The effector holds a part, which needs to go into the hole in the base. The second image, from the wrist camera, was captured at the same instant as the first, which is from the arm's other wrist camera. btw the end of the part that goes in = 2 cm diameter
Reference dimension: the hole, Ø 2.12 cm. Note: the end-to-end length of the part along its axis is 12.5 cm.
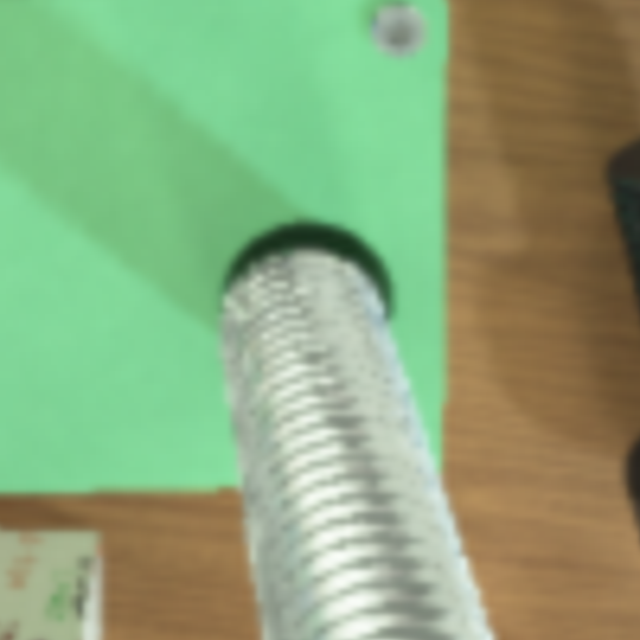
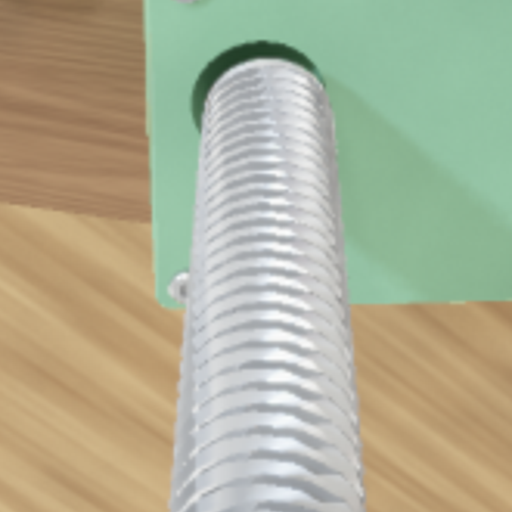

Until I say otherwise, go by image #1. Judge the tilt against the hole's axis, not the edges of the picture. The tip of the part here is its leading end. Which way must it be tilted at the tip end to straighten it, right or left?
right
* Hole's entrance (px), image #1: (307, 301)
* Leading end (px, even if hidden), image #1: (300, 322)
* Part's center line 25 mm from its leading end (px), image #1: (324, 425)
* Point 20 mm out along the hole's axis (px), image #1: (309, 377)
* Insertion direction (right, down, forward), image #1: [0.00, -0.43, 0.90]
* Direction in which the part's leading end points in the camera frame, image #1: [-0.09, -0.44, 0.89]
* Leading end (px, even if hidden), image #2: (267, 113)
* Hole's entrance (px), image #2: (258, 102)
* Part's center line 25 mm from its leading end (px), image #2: (267, 198)
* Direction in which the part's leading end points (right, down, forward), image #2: [0.09, -0.49, 0.86]
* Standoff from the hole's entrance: 4.8 mm
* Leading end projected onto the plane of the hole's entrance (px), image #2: (264, 99)
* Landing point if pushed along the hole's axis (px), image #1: (299, 305)
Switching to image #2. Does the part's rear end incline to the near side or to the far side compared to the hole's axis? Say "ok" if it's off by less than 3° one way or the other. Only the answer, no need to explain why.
ok
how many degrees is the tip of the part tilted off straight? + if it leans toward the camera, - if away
-2°
